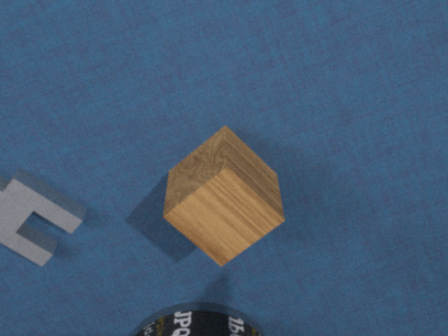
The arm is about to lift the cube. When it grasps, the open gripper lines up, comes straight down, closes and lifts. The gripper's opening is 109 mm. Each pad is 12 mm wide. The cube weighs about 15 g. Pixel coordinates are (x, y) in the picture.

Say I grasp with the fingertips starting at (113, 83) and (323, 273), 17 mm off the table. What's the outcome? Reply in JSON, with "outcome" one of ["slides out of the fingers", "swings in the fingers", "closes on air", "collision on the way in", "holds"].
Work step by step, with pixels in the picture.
Way in: clear.
The fingers overlap it by 12 mm from their tips.
Width at the pads: 28 mm
Once gripped, the pads press on it head-on.
Weight: about 15 g
Center of mass: (223, 194), 4 mm horizontally from the middle of where it's gripped
The pads can hold that.
Answer: {"outcome": "holds"}
